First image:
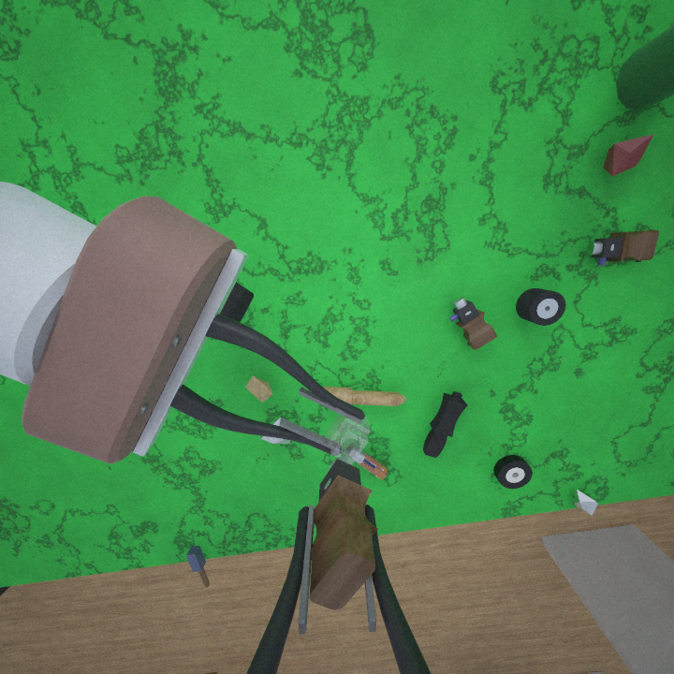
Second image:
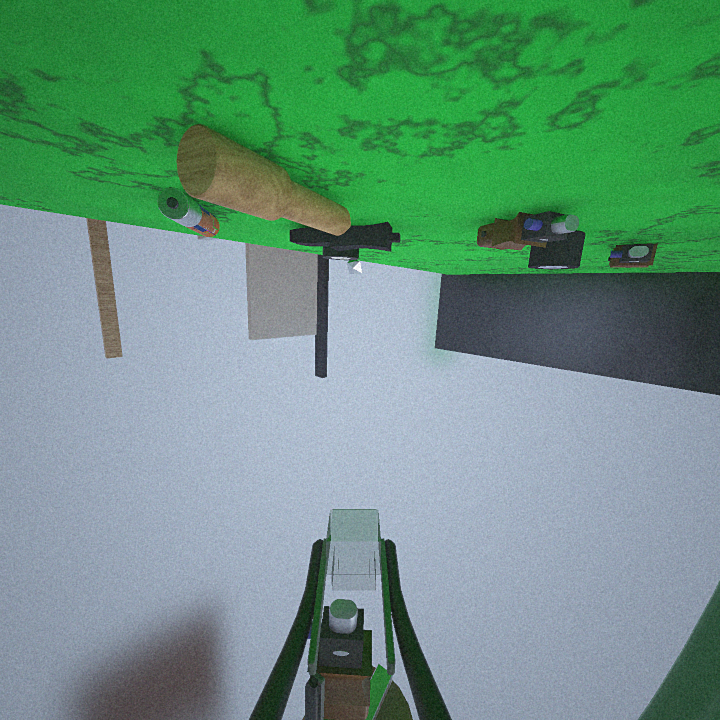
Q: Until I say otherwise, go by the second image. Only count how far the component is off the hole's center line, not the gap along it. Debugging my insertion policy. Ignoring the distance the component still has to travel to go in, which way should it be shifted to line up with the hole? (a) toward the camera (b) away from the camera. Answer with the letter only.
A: b
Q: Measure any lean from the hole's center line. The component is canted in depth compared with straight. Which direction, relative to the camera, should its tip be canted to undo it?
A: Away from the camera
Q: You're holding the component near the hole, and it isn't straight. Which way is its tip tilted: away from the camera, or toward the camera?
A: toward
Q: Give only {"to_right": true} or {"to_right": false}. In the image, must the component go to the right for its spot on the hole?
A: {"to_right": true}
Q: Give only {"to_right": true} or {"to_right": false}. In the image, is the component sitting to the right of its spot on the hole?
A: {"to_right": false}
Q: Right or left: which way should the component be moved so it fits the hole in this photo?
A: right
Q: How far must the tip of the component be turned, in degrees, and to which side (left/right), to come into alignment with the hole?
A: 3 degrees, left
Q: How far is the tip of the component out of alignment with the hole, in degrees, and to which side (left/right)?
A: 3 degrees, right
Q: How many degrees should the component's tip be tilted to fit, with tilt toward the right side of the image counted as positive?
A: -3°
